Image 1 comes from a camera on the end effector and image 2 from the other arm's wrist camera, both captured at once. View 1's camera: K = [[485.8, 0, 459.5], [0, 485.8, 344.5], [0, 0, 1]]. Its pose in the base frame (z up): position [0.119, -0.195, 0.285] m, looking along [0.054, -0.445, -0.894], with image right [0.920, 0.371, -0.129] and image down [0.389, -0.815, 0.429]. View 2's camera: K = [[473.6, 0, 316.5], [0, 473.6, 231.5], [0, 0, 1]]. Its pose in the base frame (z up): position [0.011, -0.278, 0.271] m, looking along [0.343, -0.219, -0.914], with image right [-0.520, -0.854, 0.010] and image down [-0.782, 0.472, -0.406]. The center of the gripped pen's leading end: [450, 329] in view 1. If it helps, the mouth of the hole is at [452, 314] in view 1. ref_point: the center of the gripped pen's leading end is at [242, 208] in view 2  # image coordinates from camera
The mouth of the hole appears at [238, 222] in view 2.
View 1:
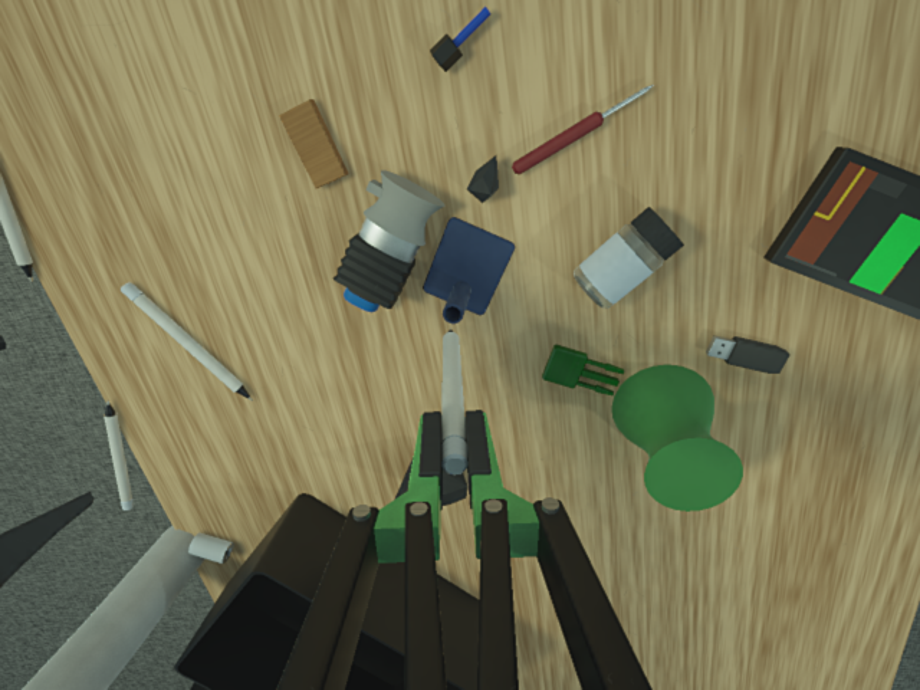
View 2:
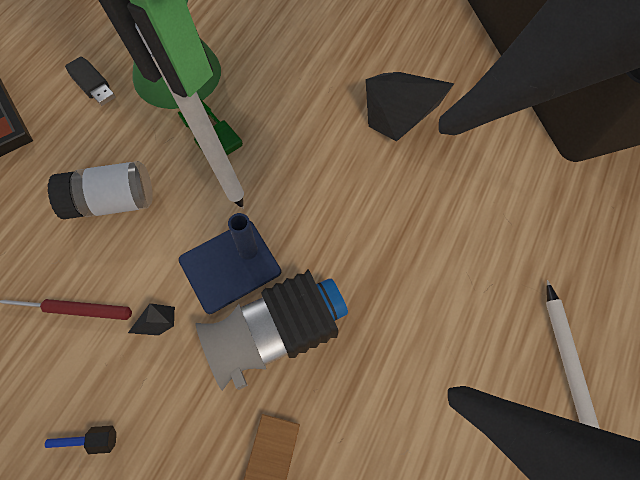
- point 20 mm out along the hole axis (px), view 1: [447, 328]
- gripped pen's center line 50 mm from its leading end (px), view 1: [452, 373]
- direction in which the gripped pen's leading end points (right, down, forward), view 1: [-0.03, -0.42, 0.91]
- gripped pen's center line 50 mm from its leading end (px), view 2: [211, 147]
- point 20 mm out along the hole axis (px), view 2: [233, 205]
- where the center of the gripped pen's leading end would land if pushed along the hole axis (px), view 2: [245, 215]
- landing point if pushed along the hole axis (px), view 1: [453, 322]

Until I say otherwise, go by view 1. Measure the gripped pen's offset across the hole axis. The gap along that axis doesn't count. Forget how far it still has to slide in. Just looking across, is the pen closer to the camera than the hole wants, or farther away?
farther away

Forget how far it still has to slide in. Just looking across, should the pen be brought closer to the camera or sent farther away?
closer

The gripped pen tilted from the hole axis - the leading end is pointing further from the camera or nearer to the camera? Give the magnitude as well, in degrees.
further, 4°

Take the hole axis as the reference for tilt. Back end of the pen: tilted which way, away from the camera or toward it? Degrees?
Toward the camera, 4°

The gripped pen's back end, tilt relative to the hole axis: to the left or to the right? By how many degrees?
right, 8°

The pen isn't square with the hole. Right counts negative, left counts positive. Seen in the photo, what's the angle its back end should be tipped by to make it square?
8°

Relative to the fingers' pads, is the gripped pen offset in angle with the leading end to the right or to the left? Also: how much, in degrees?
0°
